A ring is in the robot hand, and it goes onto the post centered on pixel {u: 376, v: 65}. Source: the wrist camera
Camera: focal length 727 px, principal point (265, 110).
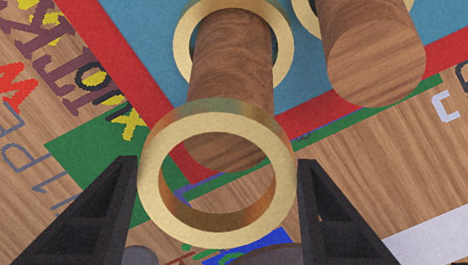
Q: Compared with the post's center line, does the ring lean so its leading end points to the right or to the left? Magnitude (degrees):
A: 1.3° left
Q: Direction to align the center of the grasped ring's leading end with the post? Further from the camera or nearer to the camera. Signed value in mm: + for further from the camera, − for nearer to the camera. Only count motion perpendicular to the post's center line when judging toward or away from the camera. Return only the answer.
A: -17
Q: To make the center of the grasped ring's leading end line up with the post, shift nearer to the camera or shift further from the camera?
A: Nearer
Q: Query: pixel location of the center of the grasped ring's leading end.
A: (218, 166)
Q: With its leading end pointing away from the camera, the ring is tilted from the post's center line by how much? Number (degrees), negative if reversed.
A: 5.0
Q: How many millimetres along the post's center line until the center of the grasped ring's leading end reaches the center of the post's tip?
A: 8 mm
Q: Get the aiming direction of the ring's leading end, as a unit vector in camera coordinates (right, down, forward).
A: [-0.03, -0.44, 0.90]
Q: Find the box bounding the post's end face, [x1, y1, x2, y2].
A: [327, 20, 426, 107]
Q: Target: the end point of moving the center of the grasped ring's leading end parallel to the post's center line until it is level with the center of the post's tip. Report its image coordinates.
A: (219, 145)
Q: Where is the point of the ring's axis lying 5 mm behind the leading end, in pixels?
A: (217, 178)
